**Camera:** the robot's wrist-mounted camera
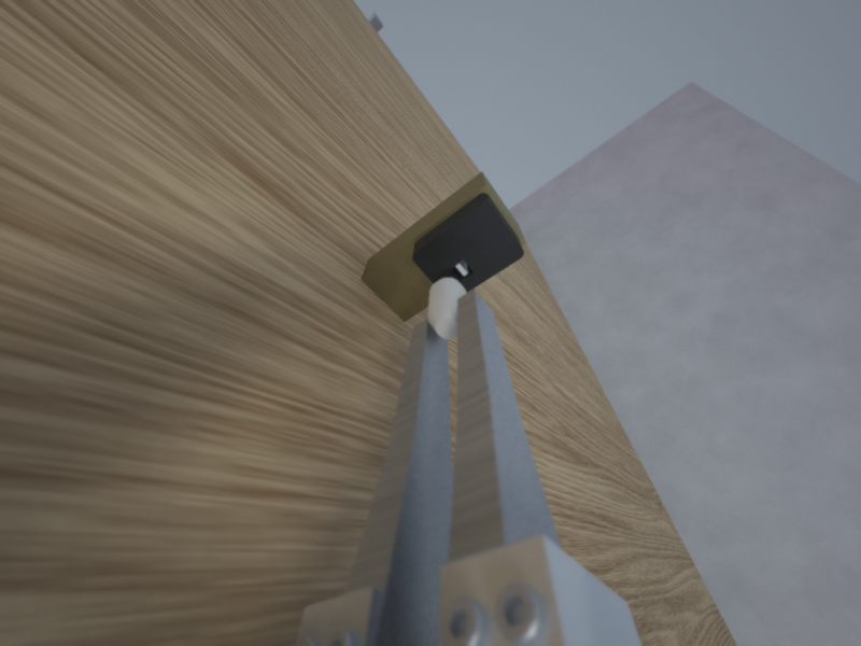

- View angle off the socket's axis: 28°
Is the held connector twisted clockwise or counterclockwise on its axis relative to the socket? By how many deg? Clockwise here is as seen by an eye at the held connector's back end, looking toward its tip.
0°
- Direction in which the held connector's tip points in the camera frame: [0.03, -0.58, 0.81]
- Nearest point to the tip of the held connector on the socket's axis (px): (463, 291)
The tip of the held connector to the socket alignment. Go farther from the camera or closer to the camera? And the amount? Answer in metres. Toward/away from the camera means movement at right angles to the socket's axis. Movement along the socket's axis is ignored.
Farther, 0.0067 m
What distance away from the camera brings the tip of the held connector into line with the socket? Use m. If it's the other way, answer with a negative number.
0.0067
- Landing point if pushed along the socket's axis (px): (447, 258)
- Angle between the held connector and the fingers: 0°
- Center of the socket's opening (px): (461, 270)
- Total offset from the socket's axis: 0.0090 m
